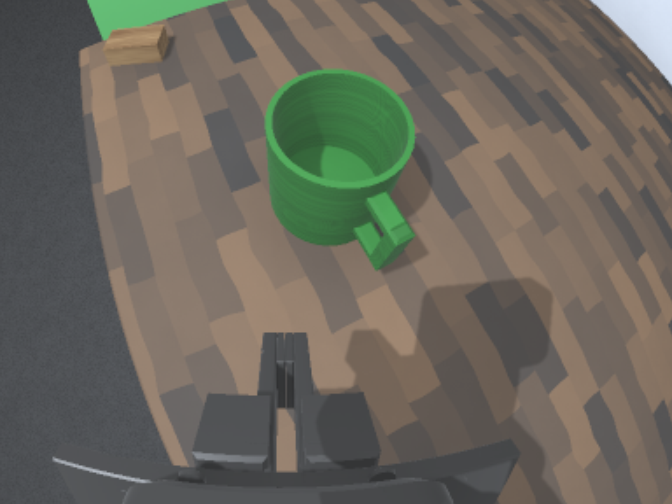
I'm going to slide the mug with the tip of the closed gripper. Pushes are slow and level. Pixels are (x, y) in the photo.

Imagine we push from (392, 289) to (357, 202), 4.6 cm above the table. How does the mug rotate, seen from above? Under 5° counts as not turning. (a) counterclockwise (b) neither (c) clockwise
b
